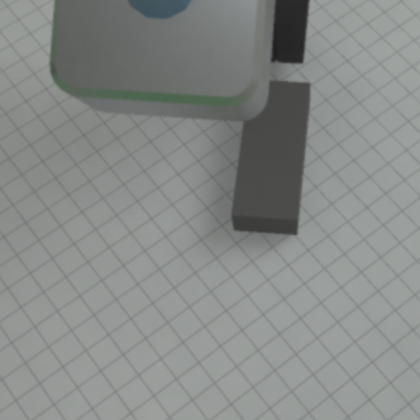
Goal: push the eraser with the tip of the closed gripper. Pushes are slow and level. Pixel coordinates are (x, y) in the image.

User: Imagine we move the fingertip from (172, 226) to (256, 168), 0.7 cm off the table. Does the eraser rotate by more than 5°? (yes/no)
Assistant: yes
